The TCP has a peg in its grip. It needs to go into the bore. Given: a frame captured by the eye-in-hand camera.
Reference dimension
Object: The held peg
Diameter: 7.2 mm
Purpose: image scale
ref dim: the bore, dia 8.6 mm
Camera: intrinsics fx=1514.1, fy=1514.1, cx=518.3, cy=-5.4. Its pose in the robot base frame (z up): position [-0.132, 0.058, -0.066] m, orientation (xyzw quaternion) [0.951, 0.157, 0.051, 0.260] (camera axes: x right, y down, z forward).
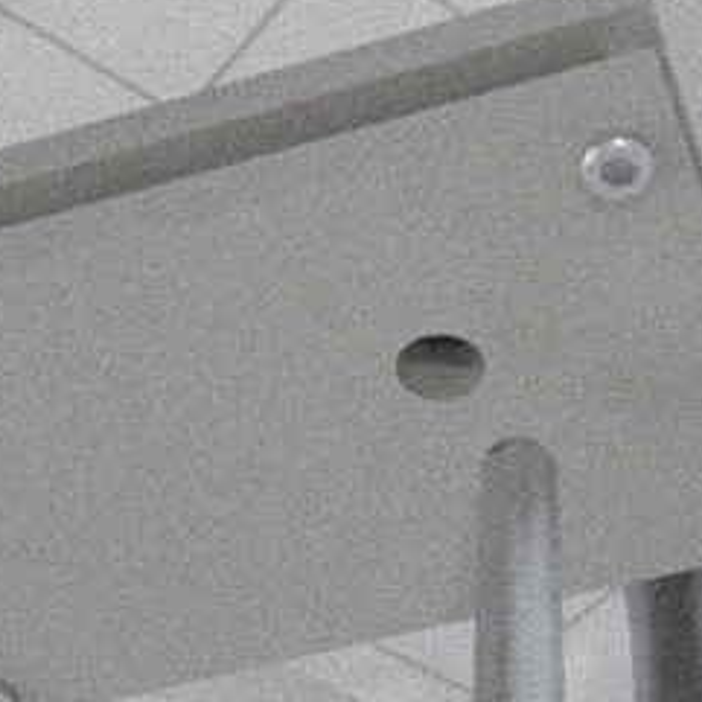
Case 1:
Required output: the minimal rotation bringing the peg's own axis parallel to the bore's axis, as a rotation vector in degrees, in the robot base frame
[-4, 0, 0]
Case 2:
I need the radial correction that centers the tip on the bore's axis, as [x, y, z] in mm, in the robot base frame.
[-7.7, 0.1, 0.0]
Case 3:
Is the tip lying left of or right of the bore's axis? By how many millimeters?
right, 7.3 mm
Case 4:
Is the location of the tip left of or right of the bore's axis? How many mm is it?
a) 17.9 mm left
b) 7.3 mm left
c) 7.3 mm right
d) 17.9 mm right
c
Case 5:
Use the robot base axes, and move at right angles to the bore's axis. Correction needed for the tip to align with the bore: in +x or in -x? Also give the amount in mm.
-x, 7.7 mm
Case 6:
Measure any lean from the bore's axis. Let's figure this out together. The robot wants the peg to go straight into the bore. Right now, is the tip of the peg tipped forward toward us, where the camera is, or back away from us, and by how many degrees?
Forward toward us, 4 degrees.
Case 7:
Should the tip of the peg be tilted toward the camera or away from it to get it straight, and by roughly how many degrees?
Away from the camera, 4°
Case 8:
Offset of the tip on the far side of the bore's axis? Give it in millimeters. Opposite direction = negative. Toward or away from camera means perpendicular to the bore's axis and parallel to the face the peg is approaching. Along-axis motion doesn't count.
2.5
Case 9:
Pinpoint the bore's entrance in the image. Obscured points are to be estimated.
(440, 368)
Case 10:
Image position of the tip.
(518, 445)
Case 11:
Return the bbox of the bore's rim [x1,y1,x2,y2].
[395, 334, 486, 400]
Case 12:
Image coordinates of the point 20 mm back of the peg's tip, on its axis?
(518, 647)
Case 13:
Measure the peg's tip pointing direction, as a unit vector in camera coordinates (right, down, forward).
[0.00, -0.57, 0.82]
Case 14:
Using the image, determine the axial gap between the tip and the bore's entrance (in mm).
7.3 mm
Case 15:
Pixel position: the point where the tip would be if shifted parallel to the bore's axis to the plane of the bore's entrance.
(517, 387)
